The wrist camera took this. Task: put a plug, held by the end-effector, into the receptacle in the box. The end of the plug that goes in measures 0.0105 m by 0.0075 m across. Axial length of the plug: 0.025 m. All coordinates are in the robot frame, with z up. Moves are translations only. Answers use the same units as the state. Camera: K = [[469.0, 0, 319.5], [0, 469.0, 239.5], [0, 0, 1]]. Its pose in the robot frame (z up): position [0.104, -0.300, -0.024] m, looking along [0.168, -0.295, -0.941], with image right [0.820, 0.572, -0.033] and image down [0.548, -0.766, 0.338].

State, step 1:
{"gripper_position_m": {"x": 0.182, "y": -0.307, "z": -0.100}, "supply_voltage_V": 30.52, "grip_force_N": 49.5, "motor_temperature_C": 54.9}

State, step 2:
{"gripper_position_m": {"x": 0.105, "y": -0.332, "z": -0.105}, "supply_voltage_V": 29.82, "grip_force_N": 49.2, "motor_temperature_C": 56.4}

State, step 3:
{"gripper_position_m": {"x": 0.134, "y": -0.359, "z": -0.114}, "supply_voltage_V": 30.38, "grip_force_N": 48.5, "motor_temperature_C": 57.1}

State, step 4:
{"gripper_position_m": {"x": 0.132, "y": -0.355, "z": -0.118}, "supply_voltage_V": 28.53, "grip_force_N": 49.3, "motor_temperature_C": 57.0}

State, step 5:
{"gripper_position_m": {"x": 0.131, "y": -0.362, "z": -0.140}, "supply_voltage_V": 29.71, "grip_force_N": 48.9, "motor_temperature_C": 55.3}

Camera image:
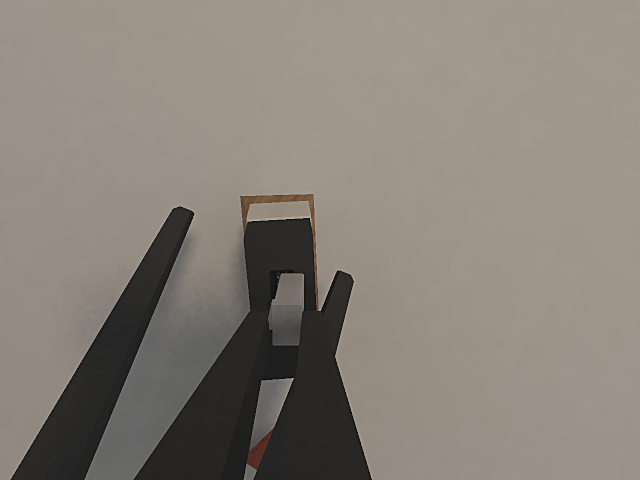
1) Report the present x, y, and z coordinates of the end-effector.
{"x": 0.131, "y": -0.362, "z": -0.140}
